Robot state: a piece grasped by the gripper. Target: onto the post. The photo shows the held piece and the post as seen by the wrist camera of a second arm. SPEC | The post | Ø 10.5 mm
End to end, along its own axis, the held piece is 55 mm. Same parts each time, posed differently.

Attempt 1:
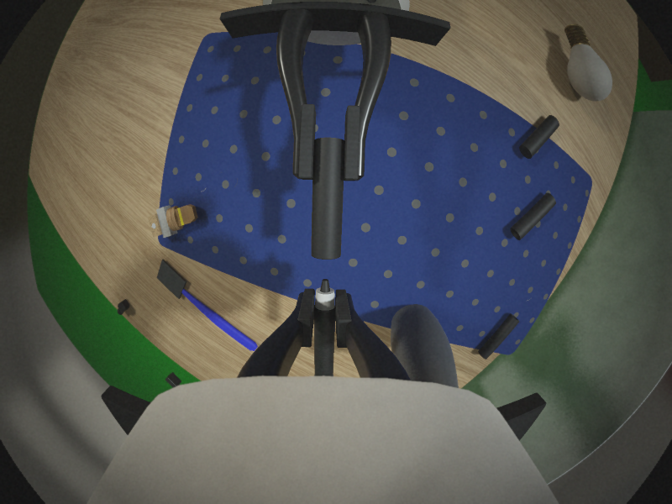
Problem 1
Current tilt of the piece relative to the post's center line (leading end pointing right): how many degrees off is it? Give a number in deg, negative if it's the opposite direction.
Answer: 0

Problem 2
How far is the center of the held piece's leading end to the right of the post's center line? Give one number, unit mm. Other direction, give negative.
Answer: 0.0

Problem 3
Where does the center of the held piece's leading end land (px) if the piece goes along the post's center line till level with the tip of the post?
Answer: (325,280)

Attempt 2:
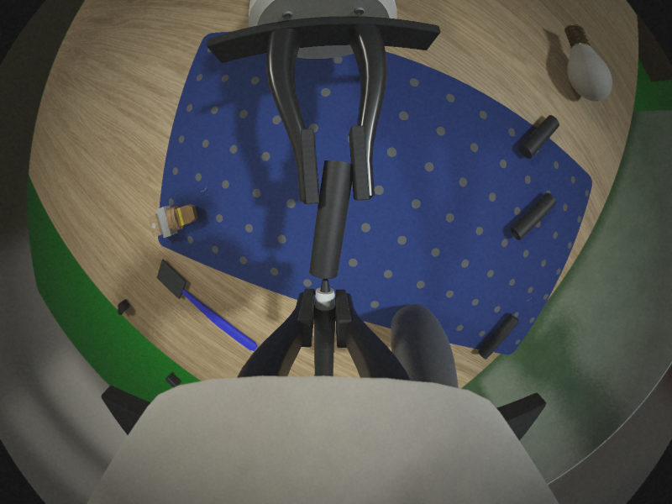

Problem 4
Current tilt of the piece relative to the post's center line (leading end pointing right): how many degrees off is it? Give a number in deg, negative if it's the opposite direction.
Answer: -6

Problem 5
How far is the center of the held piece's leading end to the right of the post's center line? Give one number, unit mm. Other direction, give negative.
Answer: -1.1

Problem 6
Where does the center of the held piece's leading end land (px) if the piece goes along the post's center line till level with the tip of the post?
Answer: (323,278)

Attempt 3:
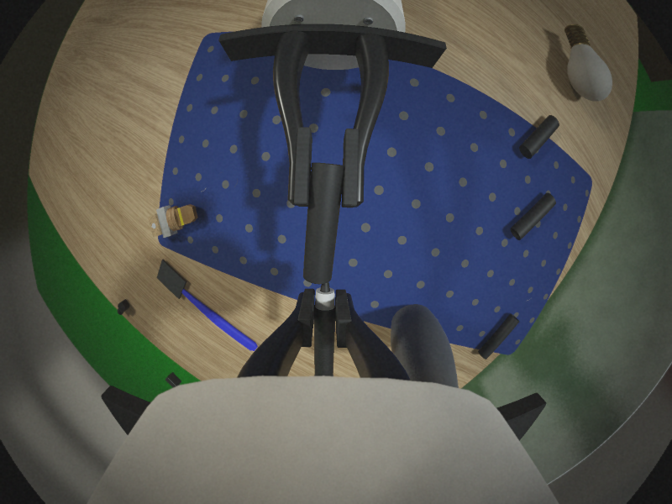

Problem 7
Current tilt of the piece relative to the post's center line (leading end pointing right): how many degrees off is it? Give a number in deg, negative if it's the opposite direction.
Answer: -4

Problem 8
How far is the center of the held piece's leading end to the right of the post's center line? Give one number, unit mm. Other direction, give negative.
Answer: -4.1

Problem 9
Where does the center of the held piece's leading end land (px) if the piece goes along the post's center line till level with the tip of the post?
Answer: (317,279)

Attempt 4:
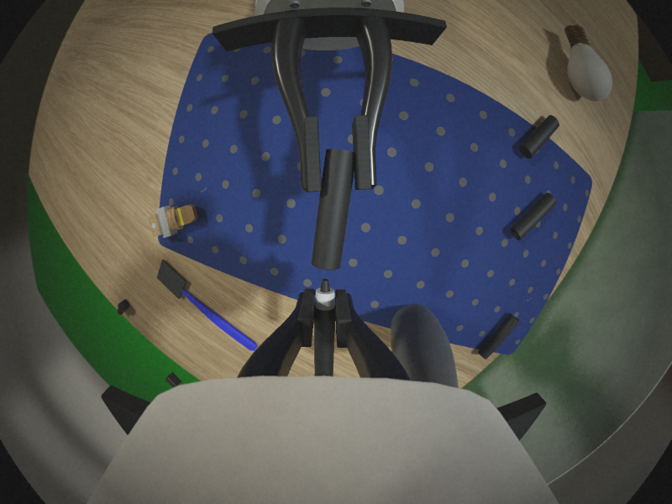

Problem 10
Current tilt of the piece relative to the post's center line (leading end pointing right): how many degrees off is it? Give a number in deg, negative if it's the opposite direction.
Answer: -6

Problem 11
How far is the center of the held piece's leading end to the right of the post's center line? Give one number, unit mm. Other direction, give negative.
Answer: 0.0

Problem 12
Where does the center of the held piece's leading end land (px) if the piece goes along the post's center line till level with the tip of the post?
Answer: (325,279)

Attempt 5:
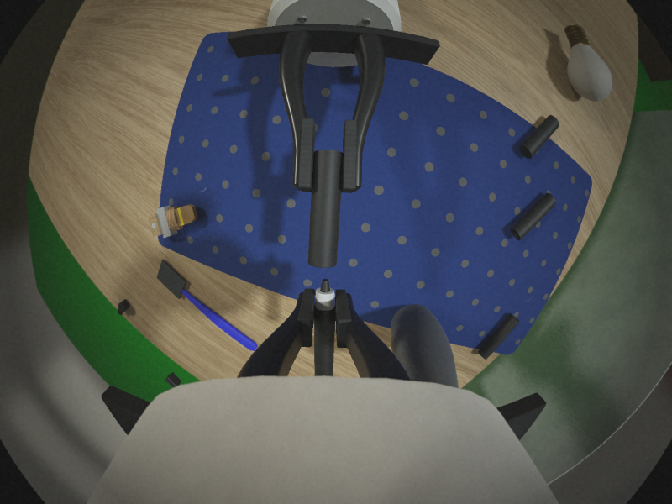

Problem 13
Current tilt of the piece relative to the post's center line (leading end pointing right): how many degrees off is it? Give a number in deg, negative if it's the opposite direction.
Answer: -2

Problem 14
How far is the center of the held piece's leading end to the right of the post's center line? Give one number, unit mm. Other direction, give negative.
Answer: -1.7

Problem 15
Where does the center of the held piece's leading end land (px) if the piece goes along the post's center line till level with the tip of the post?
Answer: (322,278)

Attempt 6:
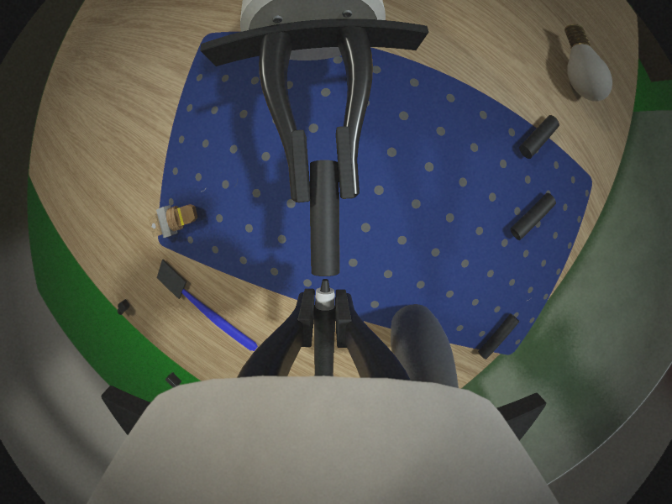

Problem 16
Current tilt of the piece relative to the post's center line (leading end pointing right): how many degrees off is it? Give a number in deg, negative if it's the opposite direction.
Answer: 2

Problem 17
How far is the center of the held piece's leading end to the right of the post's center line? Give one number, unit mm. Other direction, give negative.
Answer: -0.1

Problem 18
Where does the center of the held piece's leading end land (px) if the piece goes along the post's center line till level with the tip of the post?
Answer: (325,278)

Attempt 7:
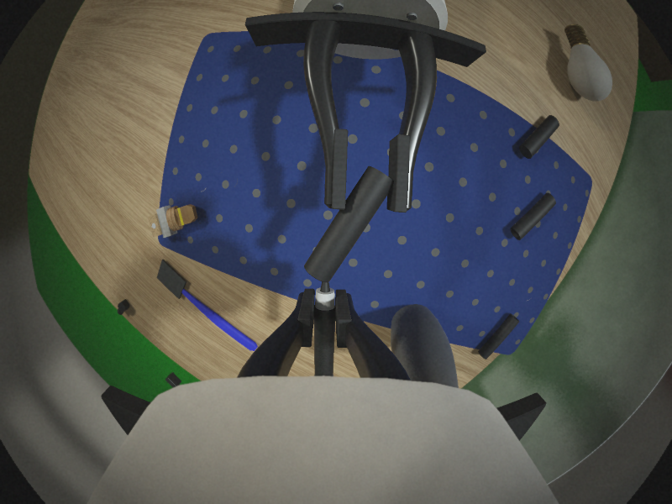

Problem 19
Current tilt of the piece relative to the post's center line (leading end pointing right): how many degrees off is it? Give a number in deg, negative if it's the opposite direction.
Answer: -31

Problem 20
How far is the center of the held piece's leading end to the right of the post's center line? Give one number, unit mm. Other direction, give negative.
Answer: -4.3

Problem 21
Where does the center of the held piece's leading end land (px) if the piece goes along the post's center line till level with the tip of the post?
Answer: (316,282)

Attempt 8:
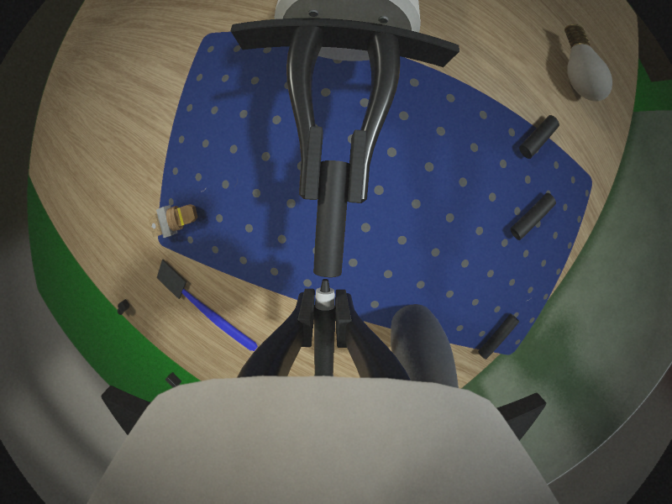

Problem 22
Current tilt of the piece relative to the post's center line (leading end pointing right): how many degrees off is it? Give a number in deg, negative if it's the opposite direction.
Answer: -2

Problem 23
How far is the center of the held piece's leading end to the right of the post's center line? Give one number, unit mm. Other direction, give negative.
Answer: 1.0

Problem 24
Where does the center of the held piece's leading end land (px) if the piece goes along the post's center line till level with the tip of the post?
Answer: (327,278)
